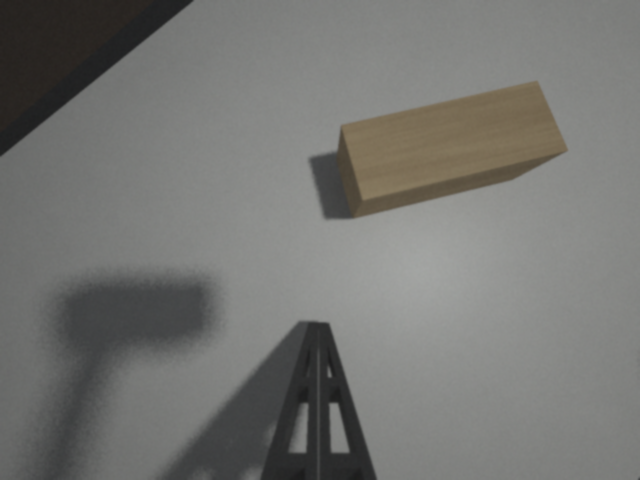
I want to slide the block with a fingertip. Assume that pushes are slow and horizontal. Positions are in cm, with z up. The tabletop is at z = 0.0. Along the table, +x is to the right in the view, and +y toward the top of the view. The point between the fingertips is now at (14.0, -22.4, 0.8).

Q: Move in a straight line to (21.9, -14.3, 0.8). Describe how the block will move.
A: It slides, and turns counterclockwise by about 15° (seen from above).

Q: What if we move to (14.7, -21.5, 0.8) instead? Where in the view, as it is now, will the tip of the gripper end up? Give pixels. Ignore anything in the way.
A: (334, 308)
